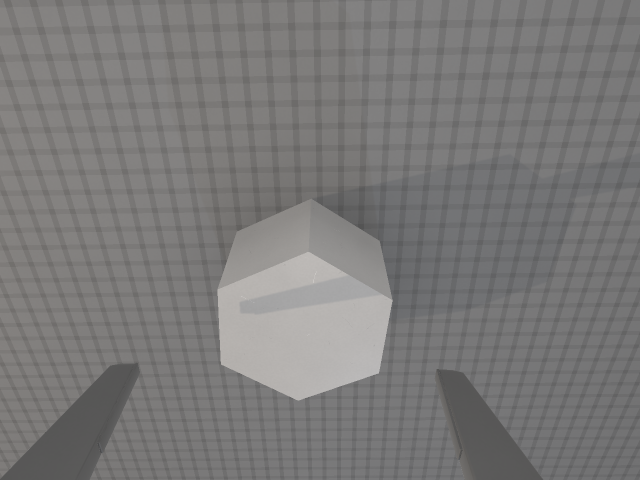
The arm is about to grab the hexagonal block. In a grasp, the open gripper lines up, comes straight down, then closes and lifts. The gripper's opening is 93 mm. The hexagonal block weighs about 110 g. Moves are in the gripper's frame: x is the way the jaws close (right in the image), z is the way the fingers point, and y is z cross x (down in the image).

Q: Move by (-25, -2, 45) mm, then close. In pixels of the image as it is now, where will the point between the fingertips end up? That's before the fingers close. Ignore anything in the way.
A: (230, 281)

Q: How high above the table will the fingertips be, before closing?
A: 14 mm

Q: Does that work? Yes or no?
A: No
